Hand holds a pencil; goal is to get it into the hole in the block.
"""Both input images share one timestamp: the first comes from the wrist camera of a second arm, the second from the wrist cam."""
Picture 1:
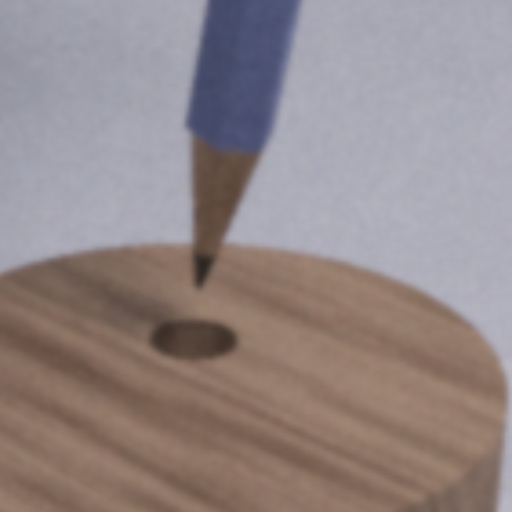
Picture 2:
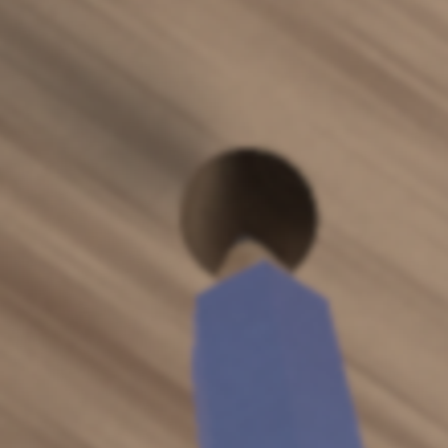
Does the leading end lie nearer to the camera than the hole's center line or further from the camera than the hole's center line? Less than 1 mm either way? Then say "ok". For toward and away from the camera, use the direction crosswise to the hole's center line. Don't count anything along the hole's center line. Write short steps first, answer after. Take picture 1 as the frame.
Picture 1: leading end at (198, 286), hole at (193, 339)
Picture 2: leading end at (244, 242), hole at (248, 217)
Let g be the gap along the axis, d the offset away from picture 1's camera, and s the offset to the right in picture 1
s ≈ 0.7 mm
In picture 1 it looks 6.6 mm out along the axis: 0.88 g + 0.47 d = 6.6
In picture 2 it looks 0.9 mm across the axis (right is positive): -0.79 d + 0.61 s = 0.9
Solving: g = 7.8 mm, d = -0.6 mm
Final answer: ok

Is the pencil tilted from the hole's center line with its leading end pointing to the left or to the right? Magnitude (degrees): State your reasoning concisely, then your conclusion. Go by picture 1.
Leading end at (198, 286)
30 mm back along its center line: (241, 68)
If it were straight, that would be at (195, 47)
The difference has a component of 45.5 px to the right
At about 8.99 px/mm, that's 45.5 / 8.99 = 5.1 mm
Its back end leans asin(5.1 / 30) = 10° that way, so its leading end points to the left
Final answer: 10° left

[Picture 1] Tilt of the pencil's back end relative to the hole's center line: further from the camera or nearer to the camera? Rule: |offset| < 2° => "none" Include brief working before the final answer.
If it were straight, the pencil would be seen about 64° from end-on
It's seen about 56° from end-on
Its back end leans 64 - 56 = 8° nearer to the camera, so its leading end points further from the camera
Final answer: nearer
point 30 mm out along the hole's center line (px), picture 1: (190, 111)
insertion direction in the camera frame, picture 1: [-0.10, 0.83, 0.54]
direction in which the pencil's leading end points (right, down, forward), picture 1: [-0.29, 0.74, 0.61]
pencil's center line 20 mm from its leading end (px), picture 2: (258, 324)
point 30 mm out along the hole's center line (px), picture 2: (184, 294)
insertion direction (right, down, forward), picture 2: [0.09, 0.01, 1.00]
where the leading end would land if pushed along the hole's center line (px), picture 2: (259, 224)
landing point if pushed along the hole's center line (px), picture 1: (199, 342)

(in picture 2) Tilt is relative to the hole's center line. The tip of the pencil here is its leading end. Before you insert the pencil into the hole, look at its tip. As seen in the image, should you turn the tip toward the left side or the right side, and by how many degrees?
The right side, 11 degrees
